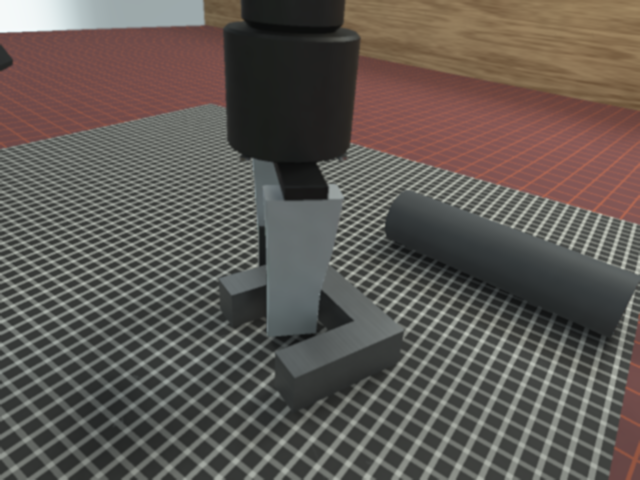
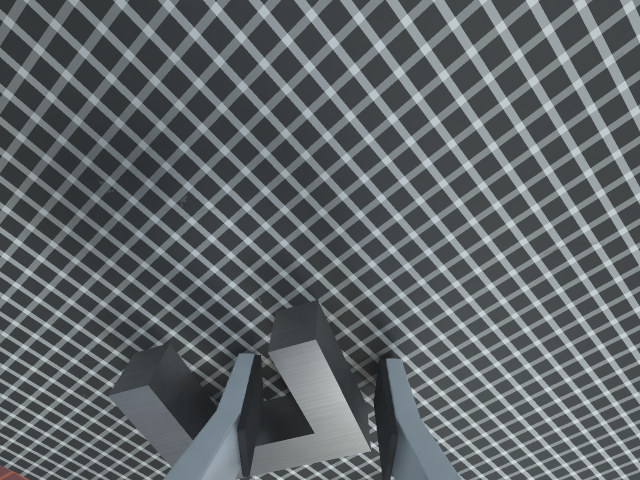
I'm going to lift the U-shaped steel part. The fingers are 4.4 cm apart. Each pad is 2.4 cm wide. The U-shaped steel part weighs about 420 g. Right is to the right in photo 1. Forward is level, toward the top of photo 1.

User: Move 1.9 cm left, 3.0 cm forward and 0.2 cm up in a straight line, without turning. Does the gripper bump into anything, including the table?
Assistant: Yes.
